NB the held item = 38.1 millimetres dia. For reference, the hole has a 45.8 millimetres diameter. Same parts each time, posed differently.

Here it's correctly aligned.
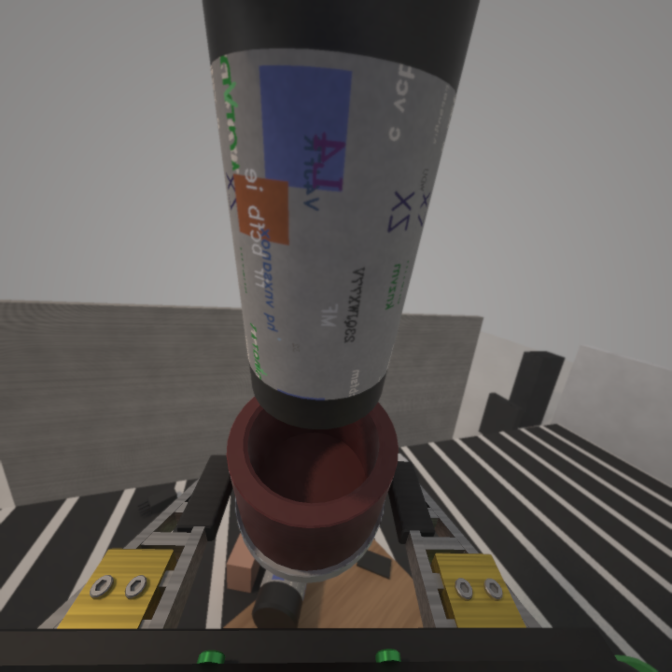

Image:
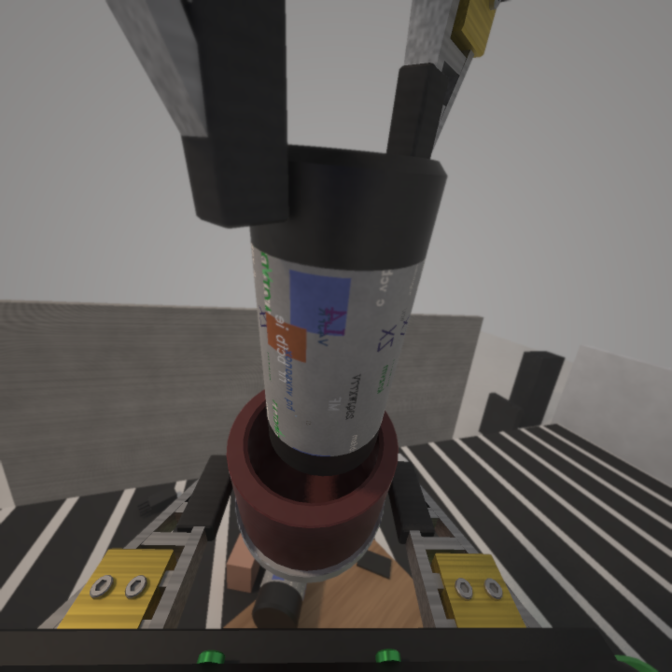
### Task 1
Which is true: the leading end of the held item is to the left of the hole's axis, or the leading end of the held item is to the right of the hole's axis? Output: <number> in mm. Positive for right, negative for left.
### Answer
3
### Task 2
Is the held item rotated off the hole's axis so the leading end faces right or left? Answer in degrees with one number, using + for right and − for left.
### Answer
0
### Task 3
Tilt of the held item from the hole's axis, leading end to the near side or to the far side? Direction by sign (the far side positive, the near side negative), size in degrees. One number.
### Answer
0

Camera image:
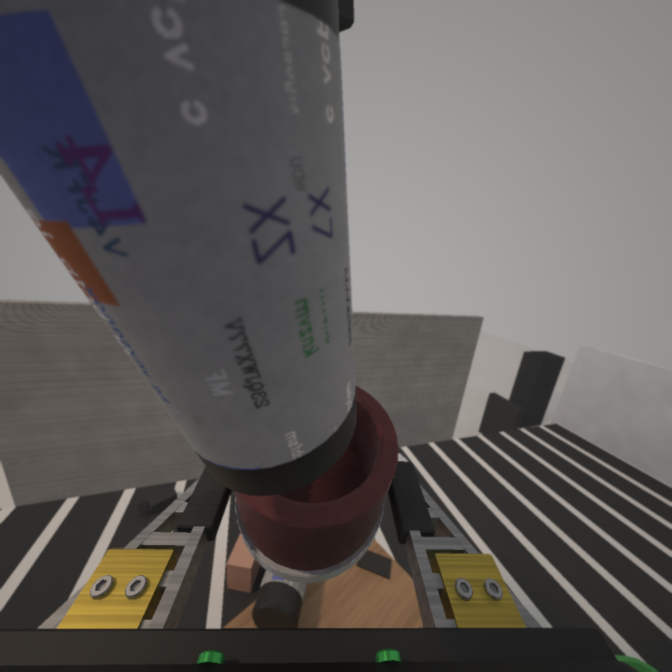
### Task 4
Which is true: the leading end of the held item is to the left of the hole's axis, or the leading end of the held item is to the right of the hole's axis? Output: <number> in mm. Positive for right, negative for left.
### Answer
-10
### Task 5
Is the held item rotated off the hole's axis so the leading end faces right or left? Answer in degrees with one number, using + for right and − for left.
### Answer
9
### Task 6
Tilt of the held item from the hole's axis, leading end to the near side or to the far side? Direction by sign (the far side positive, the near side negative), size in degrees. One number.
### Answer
1

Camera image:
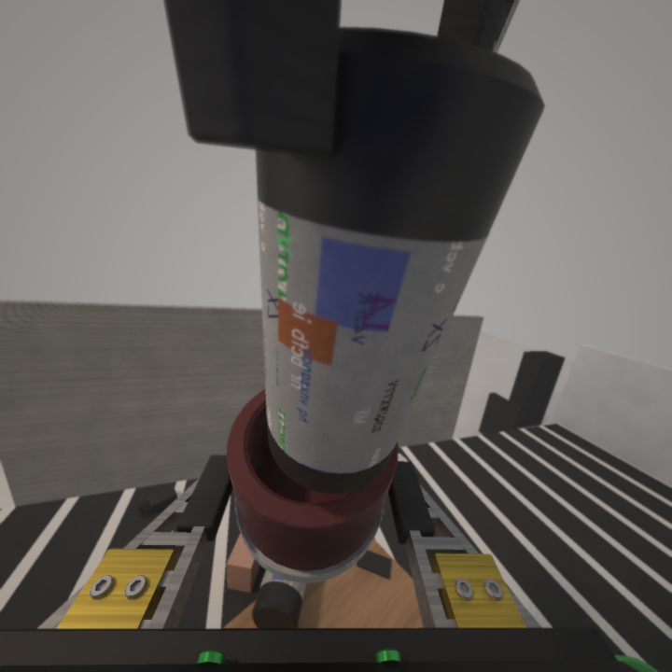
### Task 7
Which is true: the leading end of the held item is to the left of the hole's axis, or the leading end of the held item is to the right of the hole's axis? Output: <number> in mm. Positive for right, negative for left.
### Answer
5
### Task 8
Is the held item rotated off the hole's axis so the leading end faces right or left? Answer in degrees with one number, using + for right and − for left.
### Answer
-2
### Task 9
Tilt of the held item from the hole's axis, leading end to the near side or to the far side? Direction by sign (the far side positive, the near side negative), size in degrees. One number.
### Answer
2

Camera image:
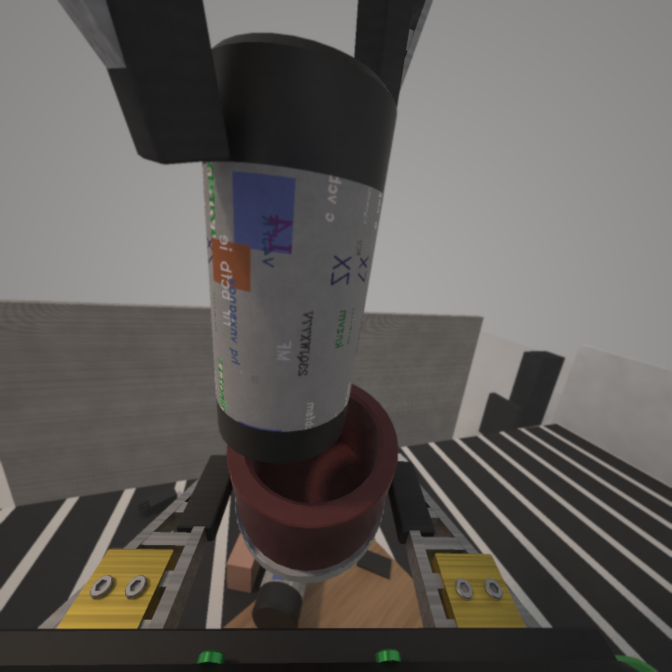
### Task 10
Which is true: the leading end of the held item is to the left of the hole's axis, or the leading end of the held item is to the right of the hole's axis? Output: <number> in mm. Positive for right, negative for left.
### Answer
-10
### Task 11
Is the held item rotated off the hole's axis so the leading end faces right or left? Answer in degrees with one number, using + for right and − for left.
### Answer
-3
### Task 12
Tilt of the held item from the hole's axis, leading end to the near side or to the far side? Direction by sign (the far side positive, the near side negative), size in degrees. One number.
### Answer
-11

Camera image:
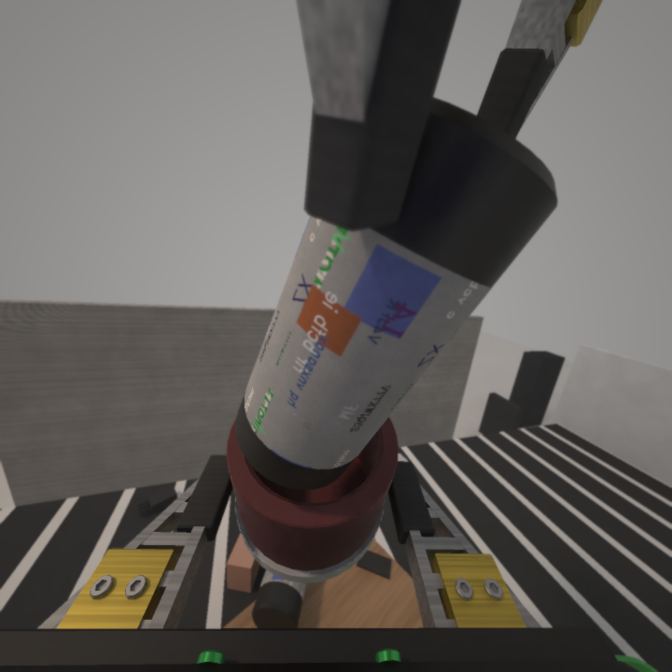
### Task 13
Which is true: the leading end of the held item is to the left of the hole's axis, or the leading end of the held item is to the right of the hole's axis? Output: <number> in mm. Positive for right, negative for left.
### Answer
-6
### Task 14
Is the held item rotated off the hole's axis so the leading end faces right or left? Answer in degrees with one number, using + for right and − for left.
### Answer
-20
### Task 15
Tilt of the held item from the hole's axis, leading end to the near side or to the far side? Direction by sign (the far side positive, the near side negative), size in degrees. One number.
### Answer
-1

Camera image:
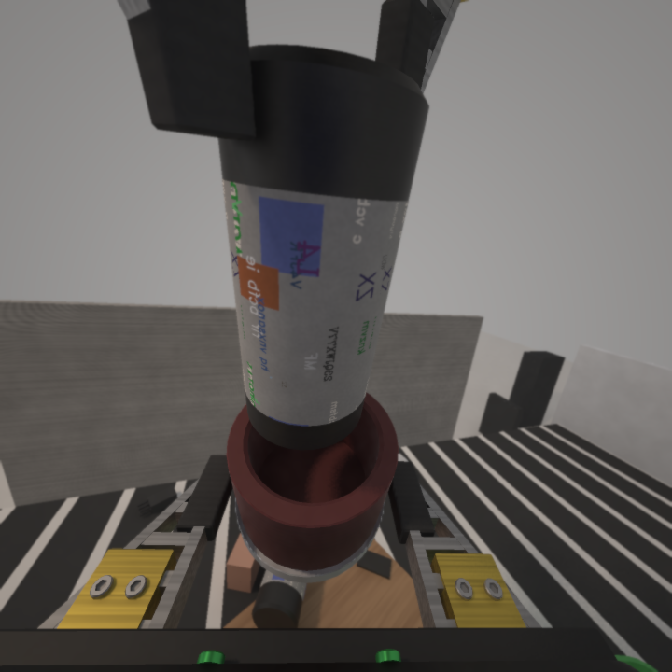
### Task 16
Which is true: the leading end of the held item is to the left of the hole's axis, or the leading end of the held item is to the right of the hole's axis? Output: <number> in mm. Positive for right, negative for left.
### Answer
-4
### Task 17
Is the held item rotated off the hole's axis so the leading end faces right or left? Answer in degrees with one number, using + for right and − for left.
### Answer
-1
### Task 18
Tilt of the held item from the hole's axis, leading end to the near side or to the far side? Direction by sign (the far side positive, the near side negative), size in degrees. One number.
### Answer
-2

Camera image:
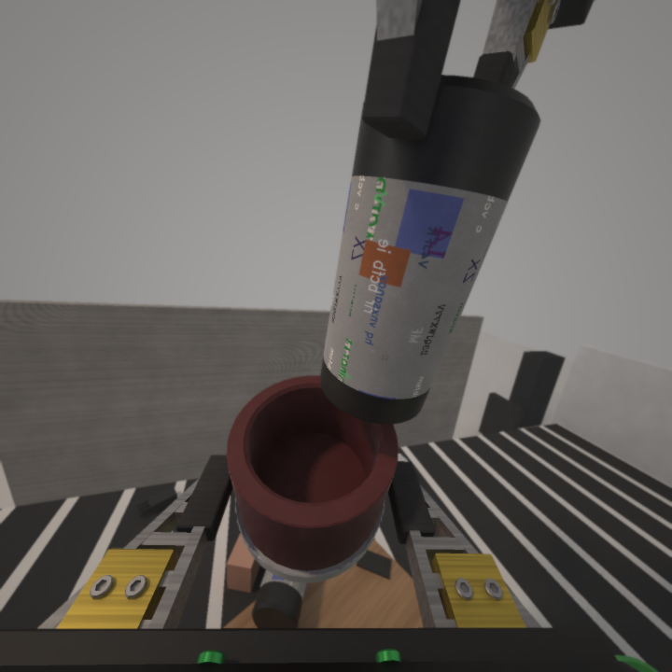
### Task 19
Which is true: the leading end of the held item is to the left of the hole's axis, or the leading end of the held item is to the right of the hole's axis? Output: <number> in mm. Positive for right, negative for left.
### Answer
17
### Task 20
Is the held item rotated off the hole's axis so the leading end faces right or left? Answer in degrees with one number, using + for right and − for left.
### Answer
-3
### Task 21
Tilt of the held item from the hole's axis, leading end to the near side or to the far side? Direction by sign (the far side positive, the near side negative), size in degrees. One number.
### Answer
-6
